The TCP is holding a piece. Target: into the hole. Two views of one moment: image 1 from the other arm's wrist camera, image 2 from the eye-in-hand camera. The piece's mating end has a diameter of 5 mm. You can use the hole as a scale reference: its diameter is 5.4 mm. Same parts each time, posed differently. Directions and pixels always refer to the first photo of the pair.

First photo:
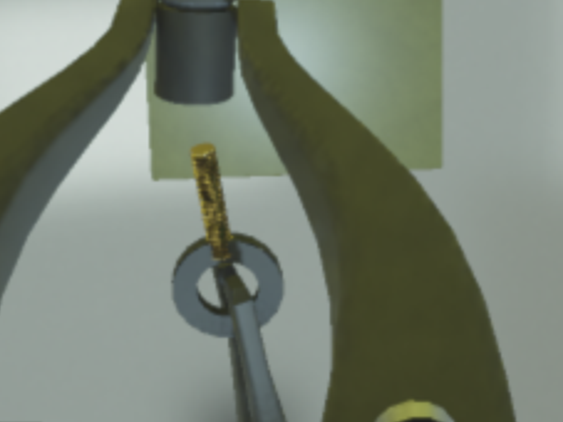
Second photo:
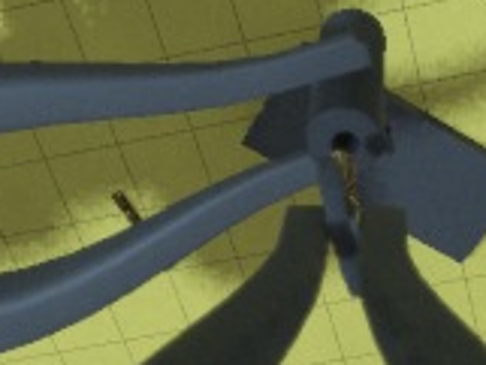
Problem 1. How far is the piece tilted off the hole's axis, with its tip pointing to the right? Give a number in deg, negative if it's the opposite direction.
-11.4

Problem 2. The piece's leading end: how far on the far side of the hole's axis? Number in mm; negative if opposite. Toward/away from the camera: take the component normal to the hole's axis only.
0

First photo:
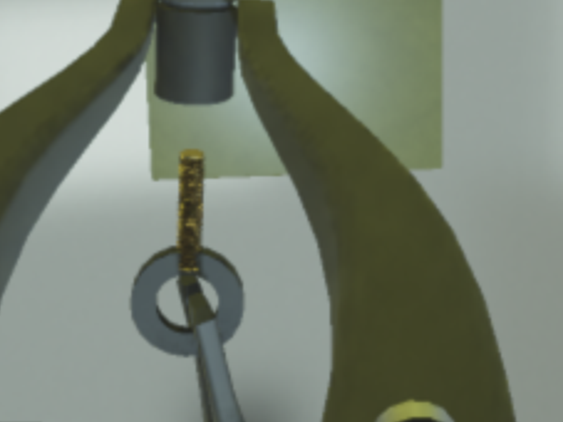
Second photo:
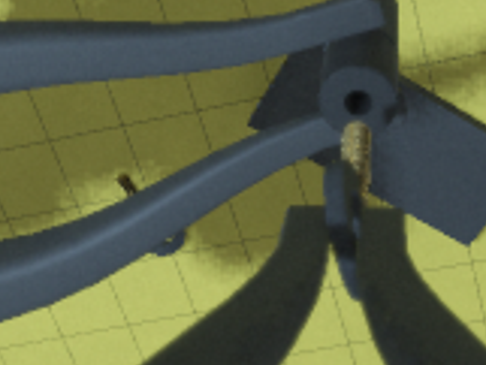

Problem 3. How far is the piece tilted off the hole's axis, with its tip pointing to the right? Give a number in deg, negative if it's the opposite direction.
0.0

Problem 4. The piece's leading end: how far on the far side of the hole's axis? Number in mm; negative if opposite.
0

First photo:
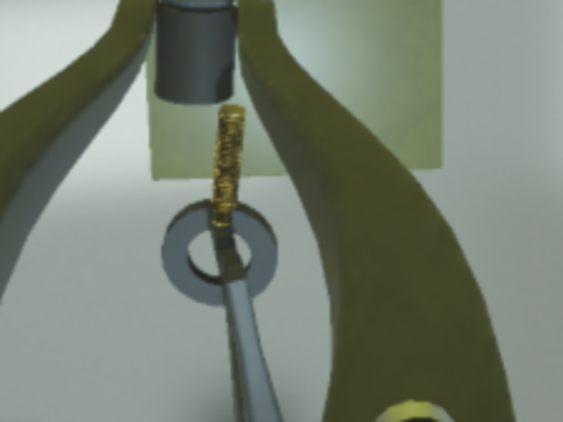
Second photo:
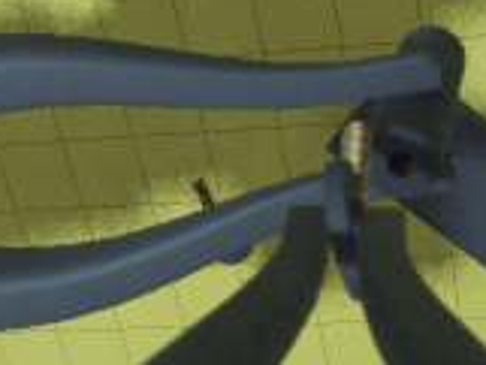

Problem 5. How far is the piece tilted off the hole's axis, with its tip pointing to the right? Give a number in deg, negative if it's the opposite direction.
2.5

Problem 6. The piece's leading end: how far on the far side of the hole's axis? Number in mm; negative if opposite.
-7

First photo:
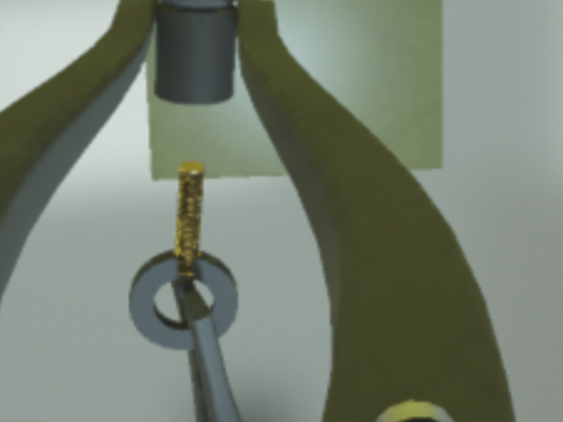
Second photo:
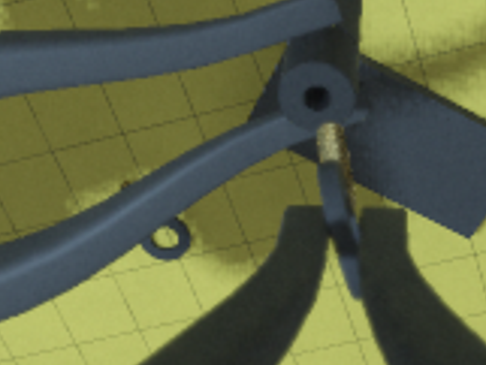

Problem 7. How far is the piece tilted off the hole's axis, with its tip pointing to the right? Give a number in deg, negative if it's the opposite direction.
1.6

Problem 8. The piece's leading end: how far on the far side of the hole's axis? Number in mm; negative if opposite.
3

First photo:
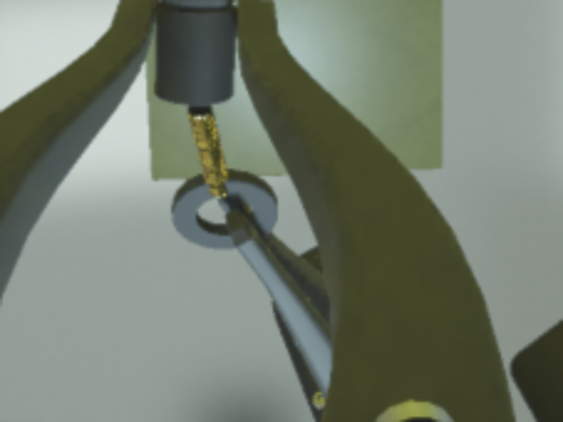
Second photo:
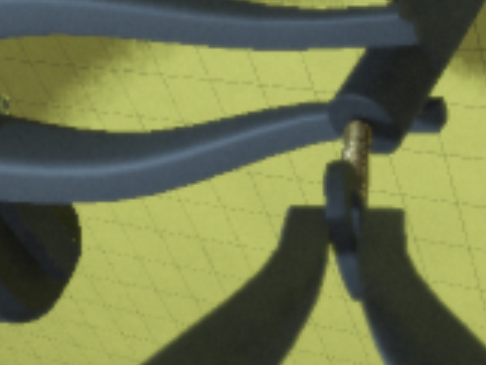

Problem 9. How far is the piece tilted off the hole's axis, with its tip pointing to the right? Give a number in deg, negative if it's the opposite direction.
-11.6

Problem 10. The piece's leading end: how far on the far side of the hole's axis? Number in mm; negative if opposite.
0

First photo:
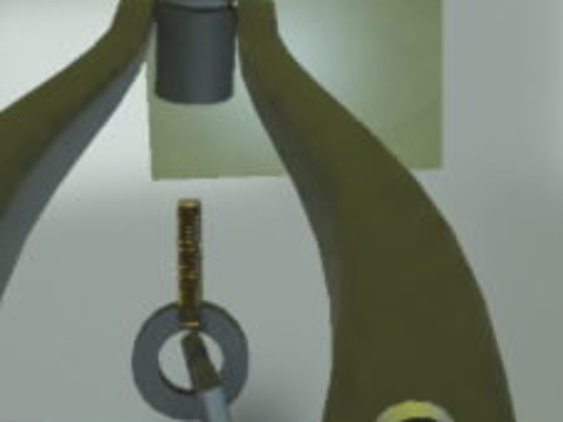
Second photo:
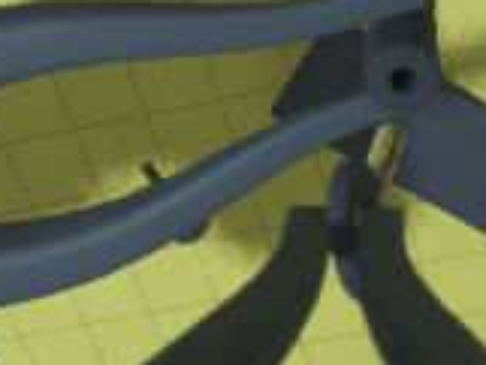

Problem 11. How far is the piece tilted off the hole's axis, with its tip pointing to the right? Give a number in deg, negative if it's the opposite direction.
-2.3

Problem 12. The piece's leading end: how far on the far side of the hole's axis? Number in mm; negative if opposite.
-2
